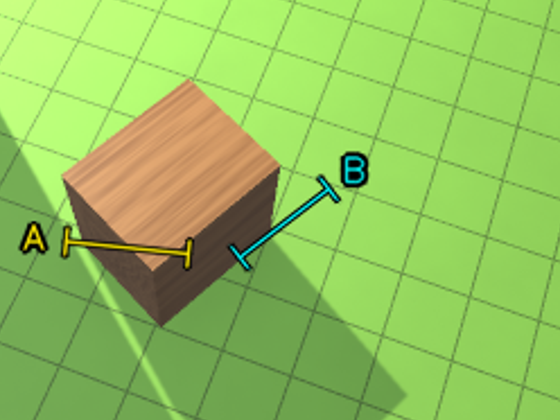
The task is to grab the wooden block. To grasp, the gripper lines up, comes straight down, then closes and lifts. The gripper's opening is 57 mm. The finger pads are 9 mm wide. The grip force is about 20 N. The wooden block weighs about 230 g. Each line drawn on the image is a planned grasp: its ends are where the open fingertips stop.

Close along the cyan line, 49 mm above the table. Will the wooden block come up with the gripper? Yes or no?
No
